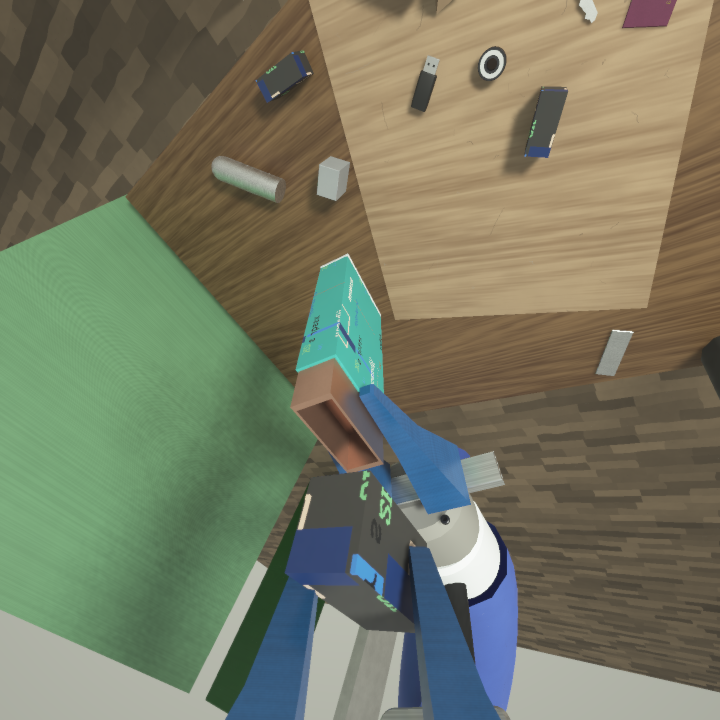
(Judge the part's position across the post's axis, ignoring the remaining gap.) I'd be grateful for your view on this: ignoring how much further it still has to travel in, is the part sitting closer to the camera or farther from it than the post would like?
farther

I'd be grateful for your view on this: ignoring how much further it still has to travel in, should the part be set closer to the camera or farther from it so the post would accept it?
closer

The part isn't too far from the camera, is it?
Yes, it is.

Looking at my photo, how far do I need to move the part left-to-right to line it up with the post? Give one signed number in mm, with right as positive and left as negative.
-13.5 mm

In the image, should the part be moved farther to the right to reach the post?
No

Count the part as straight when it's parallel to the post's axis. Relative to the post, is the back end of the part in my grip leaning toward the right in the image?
No

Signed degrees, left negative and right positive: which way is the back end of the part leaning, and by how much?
-7.3°

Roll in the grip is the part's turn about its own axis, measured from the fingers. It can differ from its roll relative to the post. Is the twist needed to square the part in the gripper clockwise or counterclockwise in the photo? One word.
clockwise

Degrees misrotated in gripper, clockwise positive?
-26.3°

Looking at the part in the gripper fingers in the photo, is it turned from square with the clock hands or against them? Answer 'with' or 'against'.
against

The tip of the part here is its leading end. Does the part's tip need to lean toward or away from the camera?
It needs to lean away from the camera.
